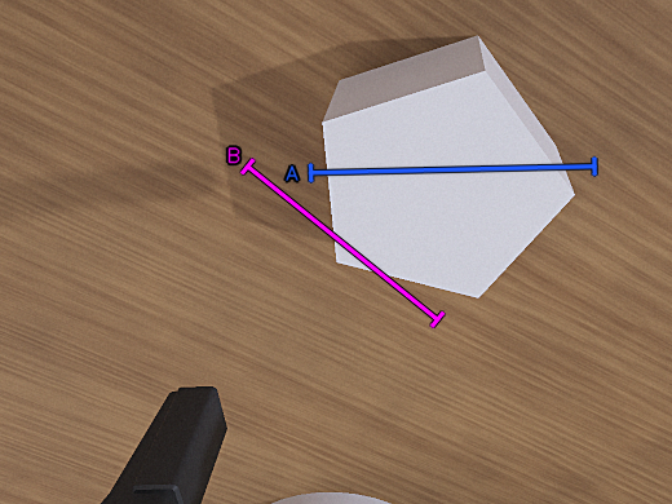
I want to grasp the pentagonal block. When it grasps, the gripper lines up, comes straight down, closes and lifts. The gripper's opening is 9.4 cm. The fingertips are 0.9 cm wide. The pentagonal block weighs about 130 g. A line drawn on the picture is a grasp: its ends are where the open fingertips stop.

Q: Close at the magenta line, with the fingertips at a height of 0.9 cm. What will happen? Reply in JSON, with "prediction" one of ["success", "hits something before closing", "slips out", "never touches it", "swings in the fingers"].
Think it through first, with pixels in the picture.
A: Open fingertips: [247, 166] and [437, 319]
Way in: clear.
Between the pads: nothing. They close 0.4 cm to the side of it.
Answer: {"prediction": "never touches it"}
